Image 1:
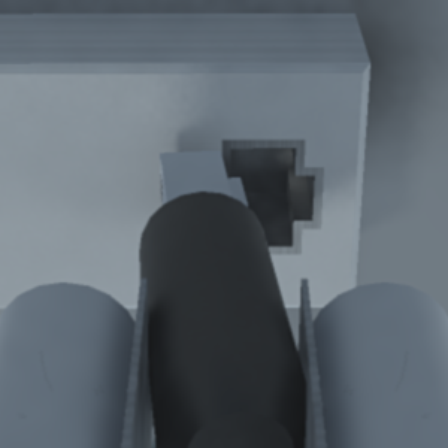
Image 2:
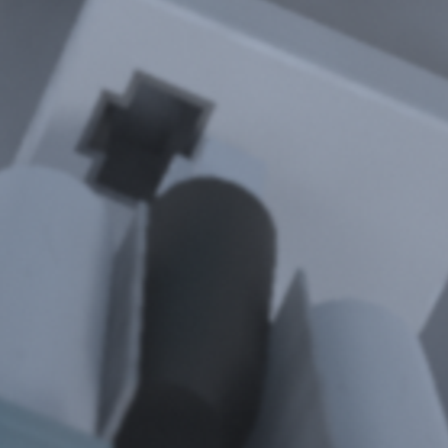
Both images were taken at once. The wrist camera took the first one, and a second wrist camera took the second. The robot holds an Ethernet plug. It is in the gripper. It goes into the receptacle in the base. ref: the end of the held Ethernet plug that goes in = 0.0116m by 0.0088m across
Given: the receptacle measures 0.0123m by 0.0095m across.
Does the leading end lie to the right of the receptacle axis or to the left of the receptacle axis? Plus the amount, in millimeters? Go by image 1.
8.1 mm left

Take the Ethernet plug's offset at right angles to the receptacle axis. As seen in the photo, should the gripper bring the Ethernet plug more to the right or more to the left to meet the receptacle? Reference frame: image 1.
It should bring it more to the right.

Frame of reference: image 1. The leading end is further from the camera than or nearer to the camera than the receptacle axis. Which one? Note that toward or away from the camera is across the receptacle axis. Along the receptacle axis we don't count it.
nearer

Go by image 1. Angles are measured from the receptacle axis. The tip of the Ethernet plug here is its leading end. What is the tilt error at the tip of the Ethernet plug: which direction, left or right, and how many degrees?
Left, 5°

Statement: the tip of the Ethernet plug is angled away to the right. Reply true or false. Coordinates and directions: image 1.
false
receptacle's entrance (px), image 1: (262, 198)
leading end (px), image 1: (190, 199)
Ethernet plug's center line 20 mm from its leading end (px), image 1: (206, 285)
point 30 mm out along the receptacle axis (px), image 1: (273, 334)
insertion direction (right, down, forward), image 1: [-0.01, -0.55, 0.83]
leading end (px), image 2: (215, 196)
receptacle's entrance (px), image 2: (148, 145)
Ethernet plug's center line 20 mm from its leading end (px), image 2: (197, 276)
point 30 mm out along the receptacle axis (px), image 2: (135, 272)
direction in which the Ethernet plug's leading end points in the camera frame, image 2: [0.10, -0.17, 0.98]
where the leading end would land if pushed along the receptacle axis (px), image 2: (214, 186)
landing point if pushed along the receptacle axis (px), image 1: (191, 188)

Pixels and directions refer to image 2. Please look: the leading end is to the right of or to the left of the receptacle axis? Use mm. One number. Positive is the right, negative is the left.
7.1

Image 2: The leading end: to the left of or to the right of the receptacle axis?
right
